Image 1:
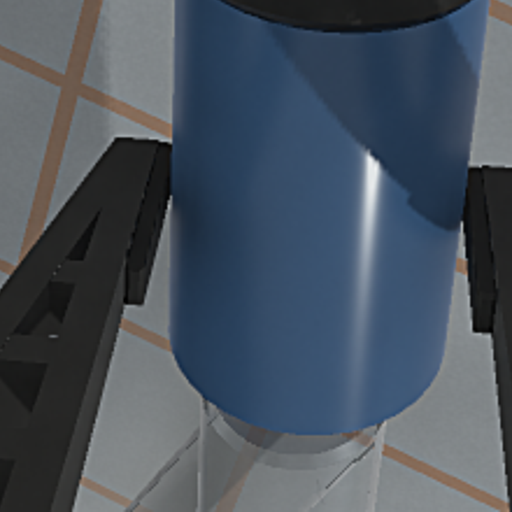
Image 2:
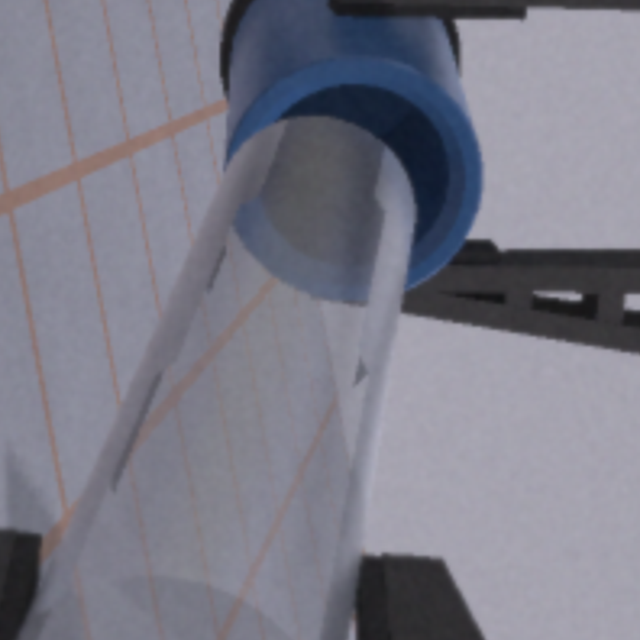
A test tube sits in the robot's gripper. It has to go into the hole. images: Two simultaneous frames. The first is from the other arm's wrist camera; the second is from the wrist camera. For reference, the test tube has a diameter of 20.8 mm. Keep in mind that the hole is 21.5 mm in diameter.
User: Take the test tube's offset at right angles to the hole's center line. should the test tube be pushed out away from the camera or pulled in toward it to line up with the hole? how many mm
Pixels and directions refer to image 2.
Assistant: pushed out away from the camera, 1.5 mm
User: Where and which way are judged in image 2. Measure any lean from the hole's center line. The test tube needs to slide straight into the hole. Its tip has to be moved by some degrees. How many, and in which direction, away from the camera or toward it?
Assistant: 2 degrees, toward the camera.
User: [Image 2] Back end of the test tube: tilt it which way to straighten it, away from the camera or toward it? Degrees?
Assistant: Away from the camera, 2°
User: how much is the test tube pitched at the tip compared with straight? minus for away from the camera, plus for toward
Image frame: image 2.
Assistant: -2°
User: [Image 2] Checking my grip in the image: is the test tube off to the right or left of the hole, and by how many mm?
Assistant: Left, 4.2 mm
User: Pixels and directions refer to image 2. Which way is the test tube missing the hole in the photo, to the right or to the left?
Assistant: It's missing it to the left.
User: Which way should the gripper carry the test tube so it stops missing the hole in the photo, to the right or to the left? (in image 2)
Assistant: It should carry it to the right.
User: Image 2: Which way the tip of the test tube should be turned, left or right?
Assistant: It should be turned to the left.
